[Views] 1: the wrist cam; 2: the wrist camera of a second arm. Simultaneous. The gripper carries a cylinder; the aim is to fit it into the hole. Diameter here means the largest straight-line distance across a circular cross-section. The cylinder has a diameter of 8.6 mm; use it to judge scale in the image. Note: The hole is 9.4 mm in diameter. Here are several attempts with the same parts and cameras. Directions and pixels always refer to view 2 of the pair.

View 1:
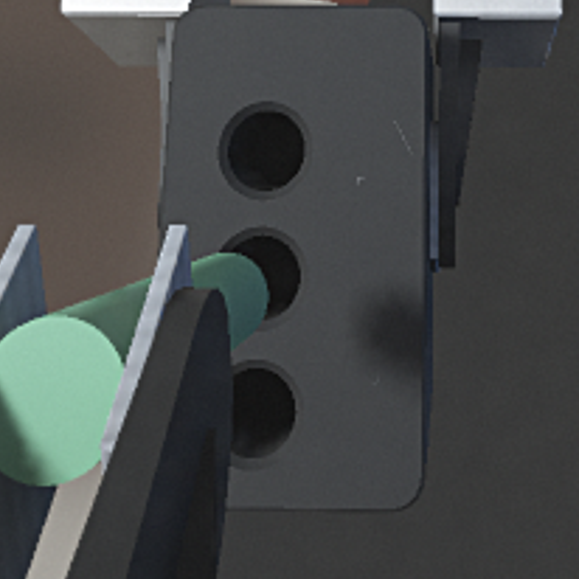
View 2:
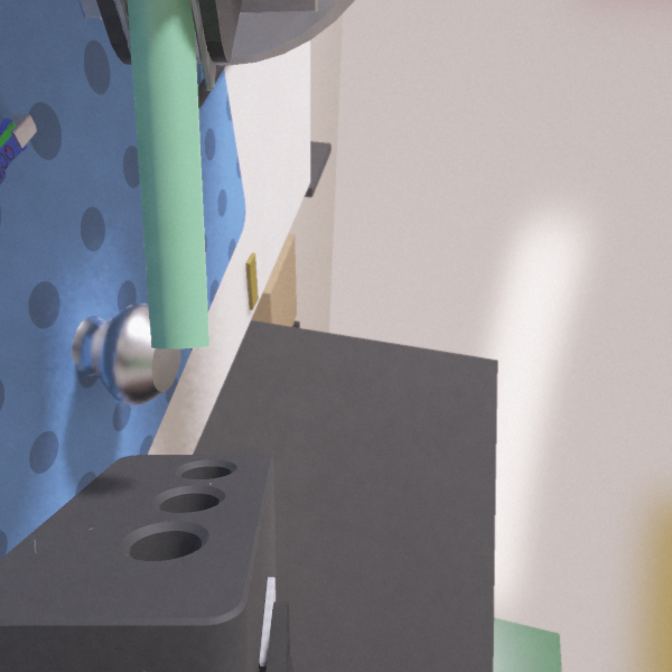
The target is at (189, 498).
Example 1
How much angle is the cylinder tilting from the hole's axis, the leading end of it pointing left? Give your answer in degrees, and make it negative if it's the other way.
0
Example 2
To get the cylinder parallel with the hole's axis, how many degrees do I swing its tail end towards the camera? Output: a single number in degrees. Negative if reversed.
0
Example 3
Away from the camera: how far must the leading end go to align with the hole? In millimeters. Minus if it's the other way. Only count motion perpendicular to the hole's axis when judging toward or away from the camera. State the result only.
0
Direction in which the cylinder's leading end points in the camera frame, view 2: [0.01, 0.98, 0.20]

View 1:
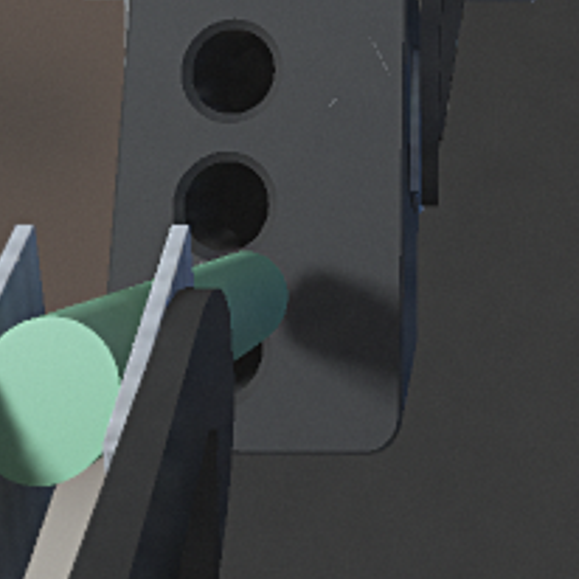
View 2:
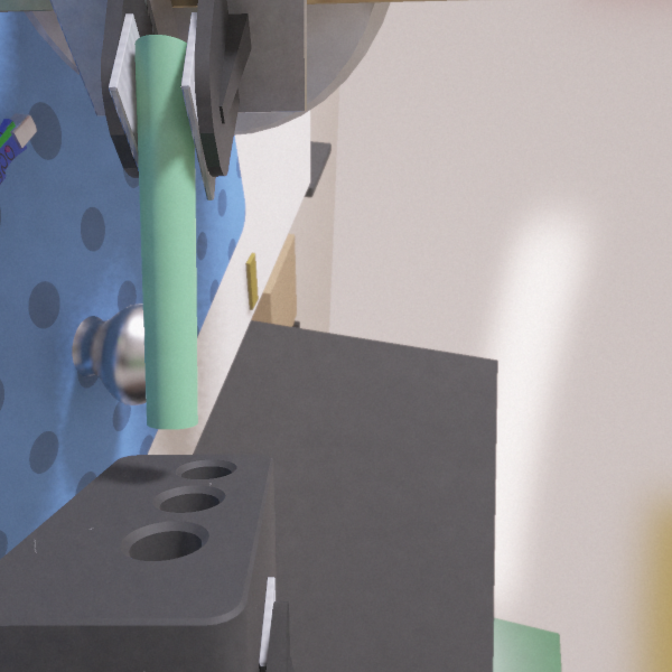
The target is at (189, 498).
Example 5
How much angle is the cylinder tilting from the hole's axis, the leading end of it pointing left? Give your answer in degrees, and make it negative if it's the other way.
2
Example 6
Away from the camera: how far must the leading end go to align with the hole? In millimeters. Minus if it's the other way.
-9
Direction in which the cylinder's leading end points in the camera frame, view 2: [-0.03, 0.98, 0.20]

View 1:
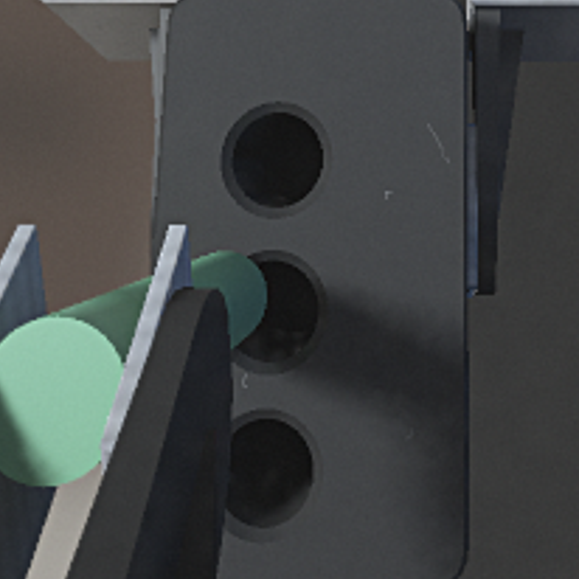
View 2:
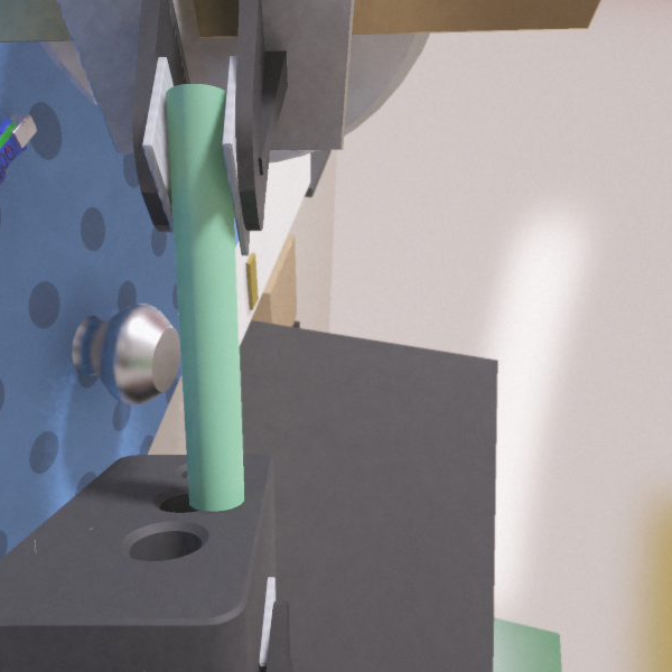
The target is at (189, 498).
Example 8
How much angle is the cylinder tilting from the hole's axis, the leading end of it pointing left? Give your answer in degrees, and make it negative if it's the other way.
0
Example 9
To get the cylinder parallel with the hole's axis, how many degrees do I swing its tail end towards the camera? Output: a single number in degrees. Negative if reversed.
0
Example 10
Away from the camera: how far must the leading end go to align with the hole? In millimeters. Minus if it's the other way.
2
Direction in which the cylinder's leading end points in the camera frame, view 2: [0.01, 0.98, 0.20]

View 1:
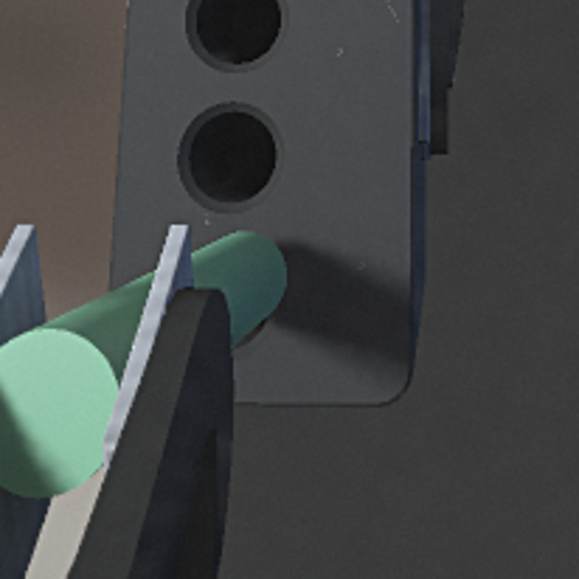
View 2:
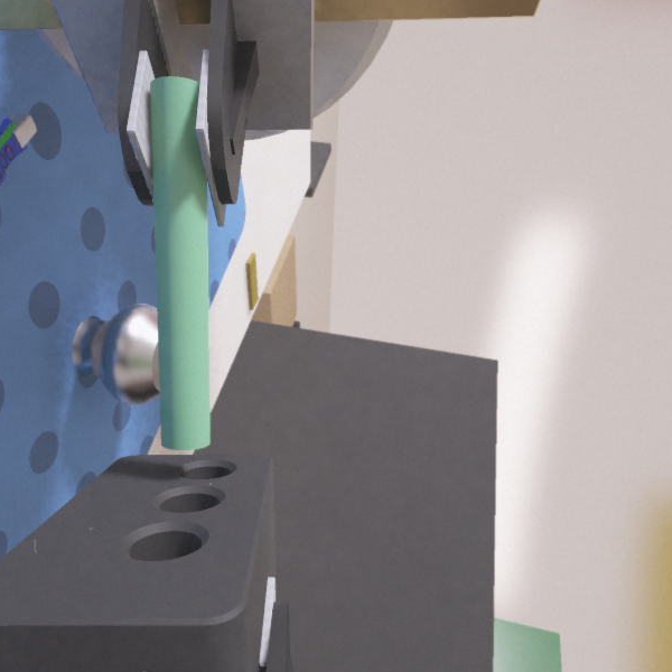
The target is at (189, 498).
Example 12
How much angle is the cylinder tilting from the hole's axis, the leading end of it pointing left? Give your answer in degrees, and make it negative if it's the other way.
2
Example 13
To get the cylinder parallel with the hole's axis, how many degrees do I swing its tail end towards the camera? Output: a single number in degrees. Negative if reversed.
-1
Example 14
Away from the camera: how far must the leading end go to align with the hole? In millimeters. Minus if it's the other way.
-11
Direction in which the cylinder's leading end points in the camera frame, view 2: [-0.02, 0.98, 0.20]

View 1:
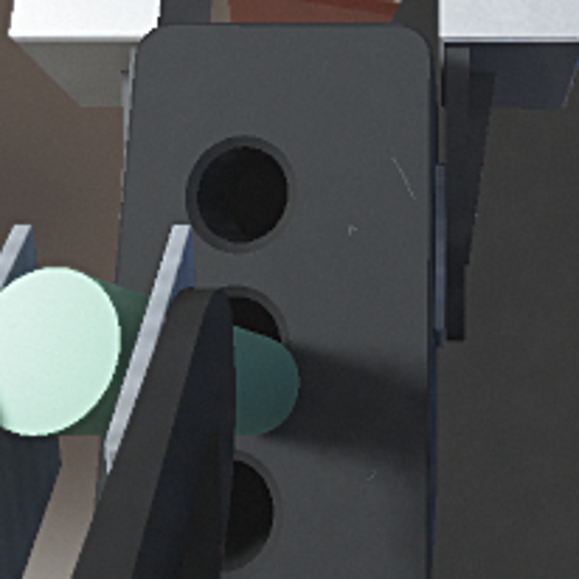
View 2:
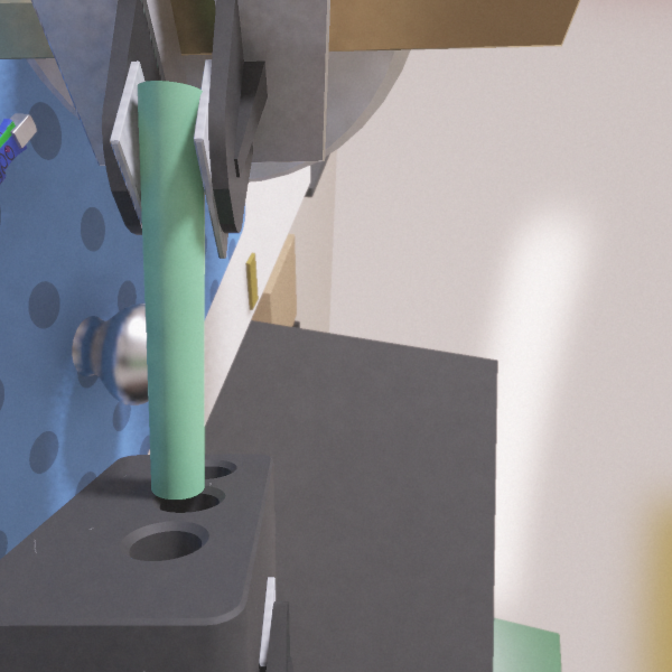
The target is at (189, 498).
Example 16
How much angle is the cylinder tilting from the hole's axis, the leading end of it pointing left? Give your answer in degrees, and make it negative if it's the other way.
2
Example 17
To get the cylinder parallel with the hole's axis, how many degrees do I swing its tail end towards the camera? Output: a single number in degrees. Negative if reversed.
-7
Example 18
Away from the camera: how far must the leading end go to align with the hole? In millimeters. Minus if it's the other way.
-4
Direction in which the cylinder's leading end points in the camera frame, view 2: [-0.06, 0.95, 0.31]
